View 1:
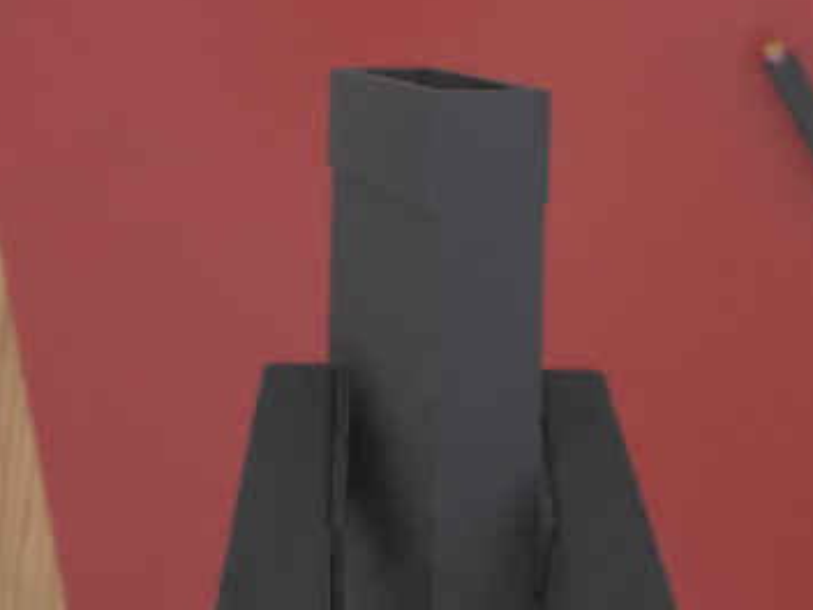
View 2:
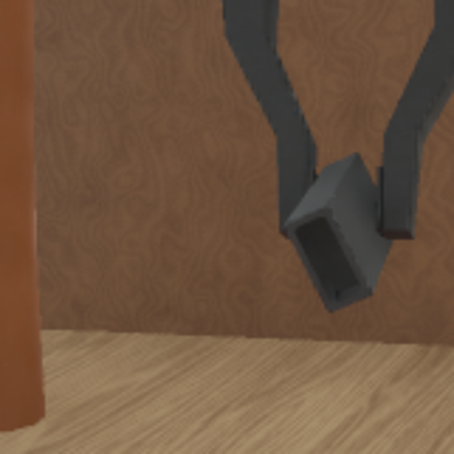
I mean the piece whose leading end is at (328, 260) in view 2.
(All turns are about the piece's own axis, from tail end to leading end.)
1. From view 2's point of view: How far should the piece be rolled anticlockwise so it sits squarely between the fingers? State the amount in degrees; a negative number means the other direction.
-24

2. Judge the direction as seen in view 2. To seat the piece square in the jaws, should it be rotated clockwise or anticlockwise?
Clockwise

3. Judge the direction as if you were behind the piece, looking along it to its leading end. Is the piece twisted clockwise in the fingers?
Yes

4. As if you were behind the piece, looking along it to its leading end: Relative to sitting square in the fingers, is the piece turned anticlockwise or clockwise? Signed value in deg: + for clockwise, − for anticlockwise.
+24
